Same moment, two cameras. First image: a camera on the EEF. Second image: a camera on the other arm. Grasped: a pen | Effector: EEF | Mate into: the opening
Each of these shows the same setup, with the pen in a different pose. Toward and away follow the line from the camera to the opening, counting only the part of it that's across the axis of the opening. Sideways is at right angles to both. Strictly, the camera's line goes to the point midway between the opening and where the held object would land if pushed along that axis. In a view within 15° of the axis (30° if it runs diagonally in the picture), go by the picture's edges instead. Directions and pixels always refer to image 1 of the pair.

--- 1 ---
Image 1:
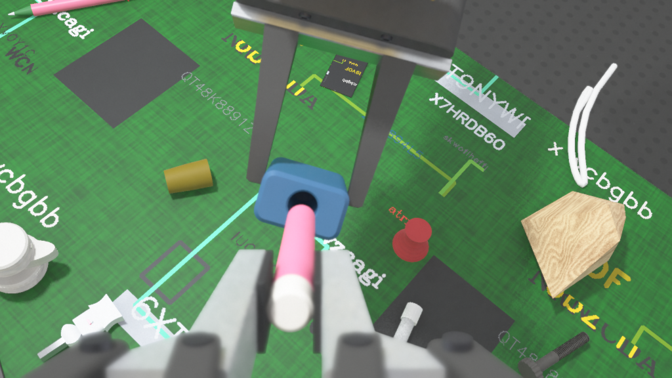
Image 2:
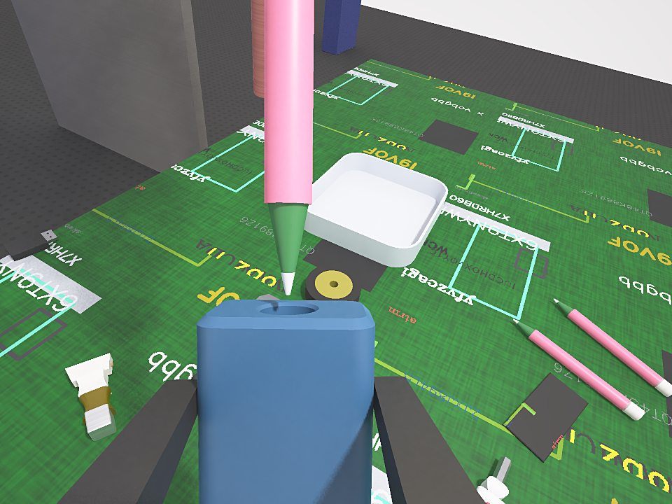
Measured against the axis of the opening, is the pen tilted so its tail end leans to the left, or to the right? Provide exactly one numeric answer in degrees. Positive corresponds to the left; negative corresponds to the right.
0
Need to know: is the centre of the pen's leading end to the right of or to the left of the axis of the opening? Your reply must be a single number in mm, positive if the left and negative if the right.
0.0
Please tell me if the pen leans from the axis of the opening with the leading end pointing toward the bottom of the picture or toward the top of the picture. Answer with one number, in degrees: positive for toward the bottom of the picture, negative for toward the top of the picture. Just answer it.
0
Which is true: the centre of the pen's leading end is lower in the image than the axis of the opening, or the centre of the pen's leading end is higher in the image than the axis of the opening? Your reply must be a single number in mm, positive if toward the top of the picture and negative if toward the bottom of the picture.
0.0
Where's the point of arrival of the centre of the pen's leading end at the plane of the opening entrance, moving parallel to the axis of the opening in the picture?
(302, 206)
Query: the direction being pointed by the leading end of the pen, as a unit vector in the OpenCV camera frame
[-0.03, -0.17, 0.99]

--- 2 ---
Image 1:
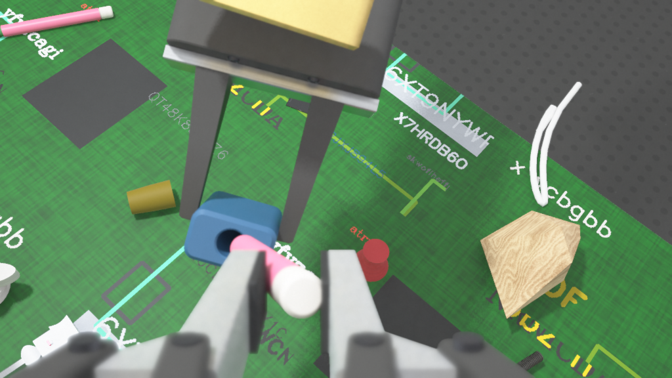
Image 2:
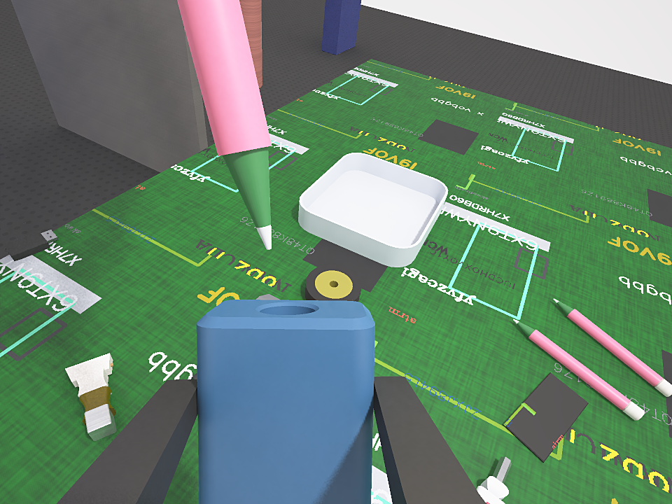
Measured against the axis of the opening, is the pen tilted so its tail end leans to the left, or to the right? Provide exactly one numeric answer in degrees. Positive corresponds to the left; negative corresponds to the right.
-9
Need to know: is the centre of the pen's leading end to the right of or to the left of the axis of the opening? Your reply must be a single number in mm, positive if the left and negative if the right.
-2.3
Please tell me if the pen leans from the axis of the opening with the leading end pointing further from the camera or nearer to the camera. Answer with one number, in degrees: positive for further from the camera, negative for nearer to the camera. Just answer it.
+14
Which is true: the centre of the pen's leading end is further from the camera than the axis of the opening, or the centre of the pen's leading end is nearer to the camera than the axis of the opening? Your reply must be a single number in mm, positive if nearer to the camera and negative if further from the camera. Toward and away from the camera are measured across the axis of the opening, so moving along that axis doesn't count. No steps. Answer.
+5.3
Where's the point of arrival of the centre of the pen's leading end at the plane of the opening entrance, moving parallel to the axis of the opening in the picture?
(241, 235)
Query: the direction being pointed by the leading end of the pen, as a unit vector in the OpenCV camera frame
[-0.28, -0.02, 0.96]

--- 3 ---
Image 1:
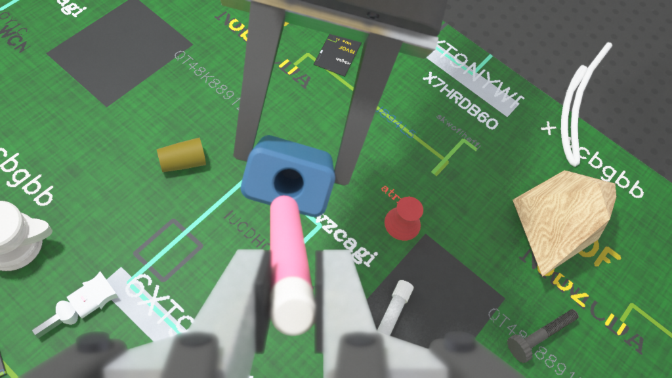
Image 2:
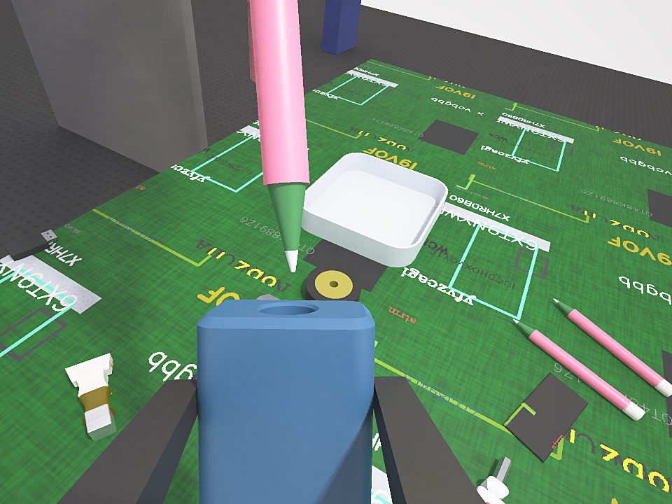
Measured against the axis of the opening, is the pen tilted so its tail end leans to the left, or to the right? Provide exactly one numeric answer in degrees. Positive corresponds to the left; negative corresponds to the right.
-4
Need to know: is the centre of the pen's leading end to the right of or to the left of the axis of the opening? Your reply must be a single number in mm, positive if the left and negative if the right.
+1.9
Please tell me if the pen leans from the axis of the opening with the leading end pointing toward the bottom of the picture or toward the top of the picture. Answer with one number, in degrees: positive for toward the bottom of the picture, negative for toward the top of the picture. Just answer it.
-1
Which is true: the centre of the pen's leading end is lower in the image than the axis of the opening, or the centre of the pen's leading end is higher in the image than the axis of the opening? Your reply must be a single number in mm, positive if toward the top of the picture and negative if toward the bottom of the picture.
-3.9
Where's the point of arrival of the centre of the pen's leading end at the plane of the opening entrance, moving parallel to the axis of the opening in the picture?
(284, 193)
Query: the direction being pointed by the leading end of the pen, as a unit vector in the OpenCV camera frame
[-0.10, -0.22, 0.97]

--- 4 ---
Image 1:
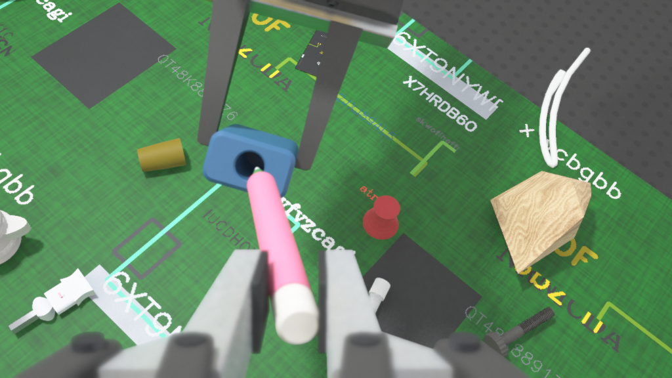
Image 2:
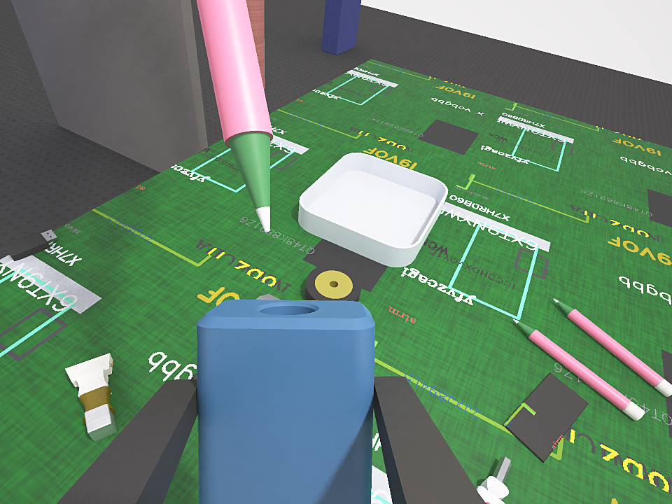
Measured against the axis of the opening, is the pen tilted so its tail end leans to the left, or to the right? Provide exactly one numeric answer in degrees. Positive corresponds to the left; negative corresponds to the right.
-10
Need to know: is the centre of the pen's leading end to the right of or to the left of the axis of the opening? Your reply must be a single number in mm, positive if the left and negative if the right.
-4.5
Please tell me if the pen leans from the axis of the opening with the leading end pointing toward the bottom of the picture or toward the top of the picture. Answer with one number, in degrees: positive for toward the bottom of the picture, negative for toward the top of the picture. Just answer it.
-10
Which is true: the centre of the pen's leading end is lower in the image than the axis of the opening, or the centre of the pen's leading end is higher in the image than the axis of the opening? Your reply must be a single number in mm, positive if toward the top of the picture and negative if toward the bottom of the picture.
+1.4
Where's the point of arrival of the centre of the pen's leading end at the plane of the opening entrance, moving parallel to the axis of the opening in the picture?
(260, 162)
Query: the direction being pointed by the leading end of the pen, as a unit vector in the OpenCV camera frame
[-0.20, -0.34, 0.92]

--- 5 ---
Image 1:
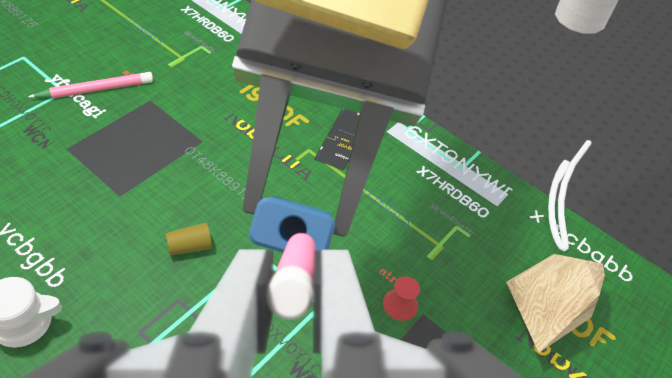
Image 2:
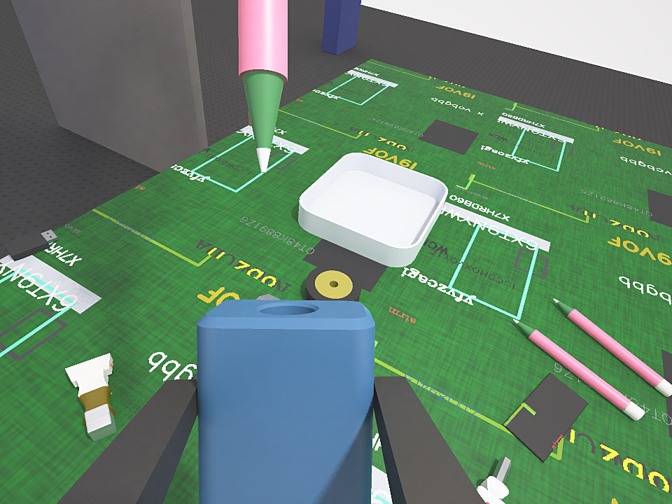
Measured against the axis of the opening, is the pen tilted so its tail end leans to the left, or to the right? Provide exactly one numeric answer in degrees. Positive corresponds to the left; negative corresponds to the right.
0
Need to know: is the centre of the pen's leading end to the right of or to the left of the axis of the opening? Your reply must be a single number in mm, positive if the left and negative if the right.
-4.8
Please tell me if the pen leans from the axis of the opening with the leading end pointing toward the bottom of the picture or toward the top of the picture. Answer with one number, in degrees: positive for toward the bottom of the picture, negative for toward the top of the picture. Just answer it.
-1
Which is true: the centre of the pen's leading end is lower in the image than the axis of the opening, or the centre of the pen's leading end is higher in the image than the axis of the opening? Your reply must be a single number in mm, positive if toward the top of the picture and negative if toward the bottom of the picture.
-2.6
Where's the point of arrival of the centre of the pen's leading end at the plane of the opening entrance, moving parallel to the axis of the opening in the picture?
(304, 236)
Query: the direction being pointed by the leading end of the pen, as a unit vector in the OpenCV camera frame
[-0.03, -0.02, 1.00]
